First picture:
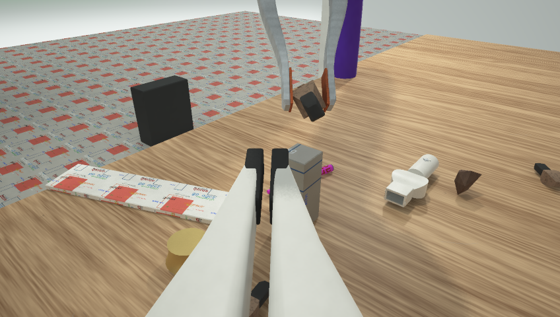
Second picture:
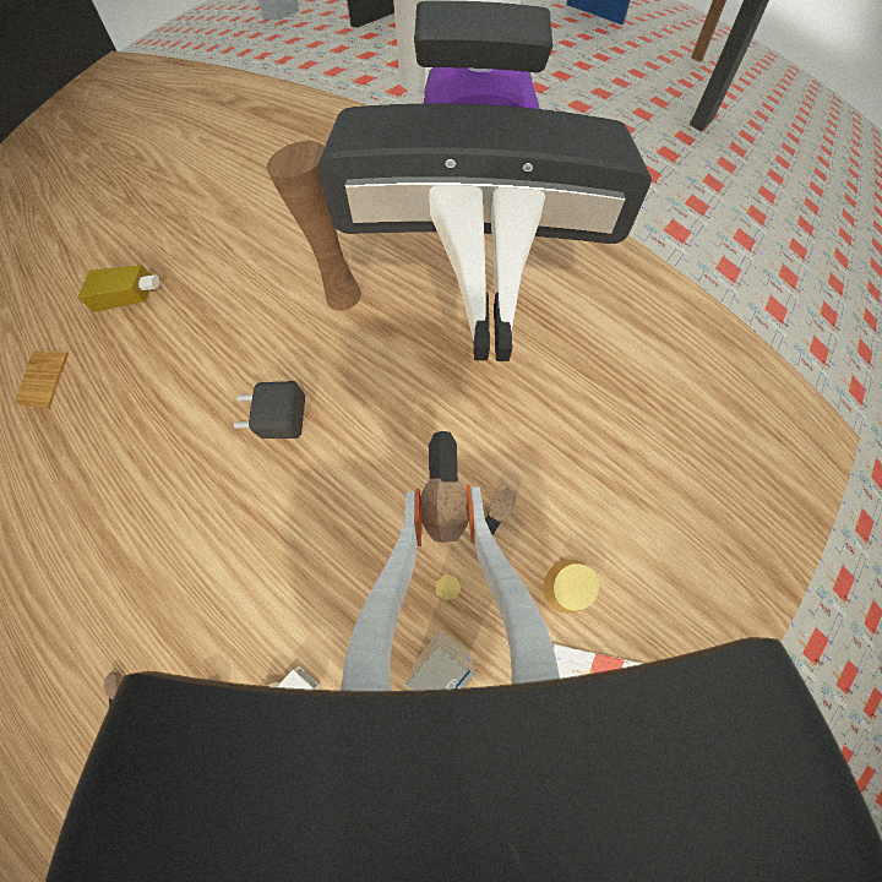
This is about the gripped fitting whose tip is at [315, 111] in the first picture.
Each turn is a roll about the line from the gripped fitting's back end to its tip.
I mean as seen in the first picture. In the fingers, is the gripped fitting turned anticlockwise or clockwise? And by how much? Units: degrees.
Anticlockwise, 30 degrees
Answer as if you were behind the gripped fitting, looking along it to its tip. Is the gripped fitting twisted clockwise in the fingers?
Yes
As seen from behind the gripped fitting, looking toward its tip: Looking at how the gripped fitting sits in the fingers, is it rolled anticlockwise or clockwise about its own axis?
Clockwise
